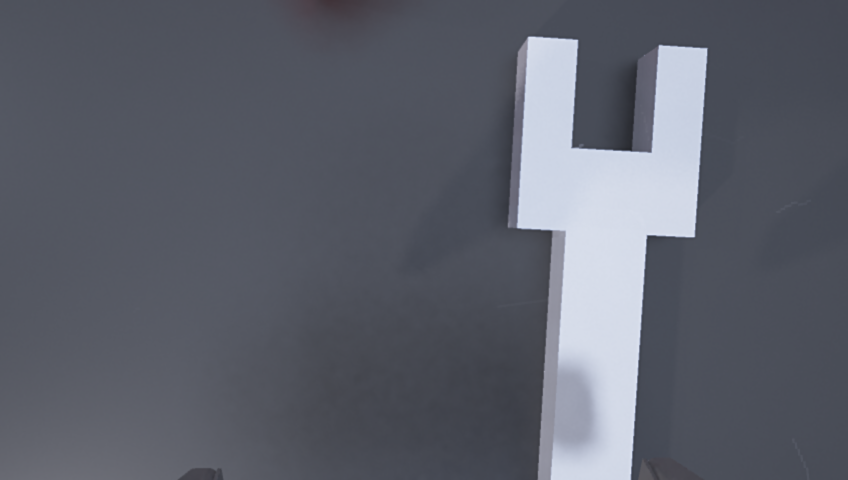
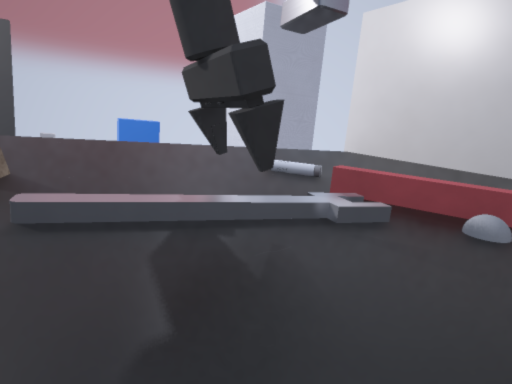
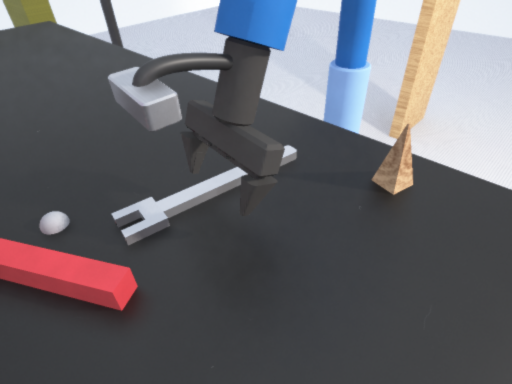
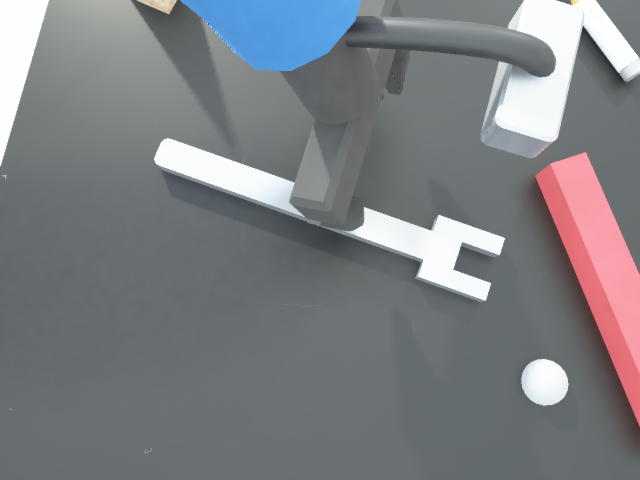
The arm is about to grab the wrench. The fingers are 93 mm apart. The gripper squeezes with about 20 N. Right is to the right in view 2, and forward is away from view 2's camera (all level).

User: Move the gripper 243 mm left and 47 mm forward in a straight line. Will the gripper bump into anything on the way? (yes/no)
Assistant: yes
